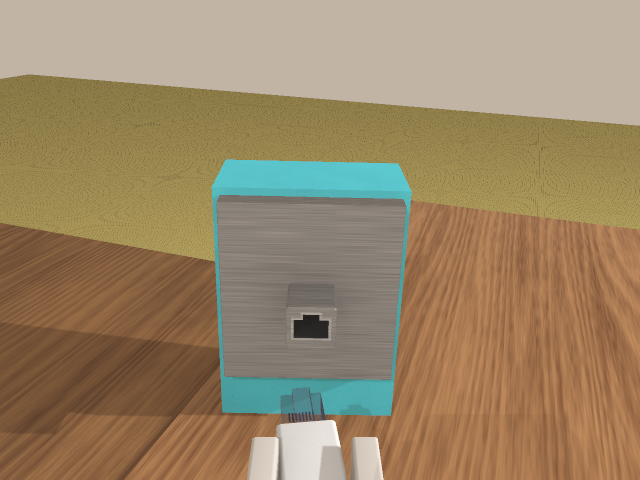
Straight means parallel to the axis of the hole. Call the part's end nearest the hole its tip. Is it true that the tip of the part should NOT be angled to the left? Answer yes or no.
yes

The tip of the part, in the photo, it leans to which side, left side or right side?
left

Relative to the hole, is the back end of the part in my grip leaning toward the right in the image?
Yes

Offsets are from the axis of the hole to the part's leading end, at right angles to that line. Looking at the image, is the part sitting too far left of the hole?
Yes

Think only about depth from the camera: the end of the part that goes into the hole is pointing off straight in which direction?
Toward the camera

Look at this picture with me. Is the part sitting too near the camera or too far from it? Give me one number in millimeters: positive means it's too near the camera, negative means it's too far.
-0.8 mm

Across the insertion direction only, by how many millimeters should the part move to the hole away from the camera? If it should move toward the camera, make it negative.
-0.8 mm

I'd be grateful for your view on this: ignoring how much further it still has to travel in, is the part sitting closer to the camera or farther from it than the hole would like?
farther
